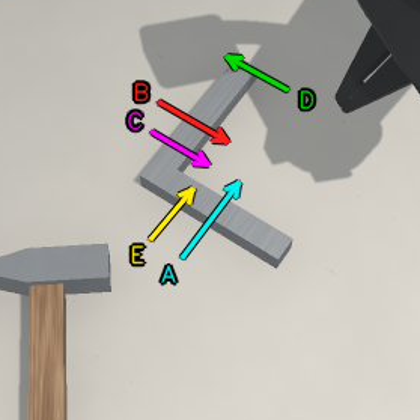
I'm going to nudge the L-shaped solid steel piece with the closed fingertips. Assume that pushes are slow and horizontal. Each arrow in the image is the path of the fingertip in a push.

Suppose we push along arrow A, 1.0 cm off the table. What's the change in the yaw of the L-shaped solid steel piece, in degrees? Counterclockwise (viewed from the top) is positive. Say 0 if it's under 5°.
19
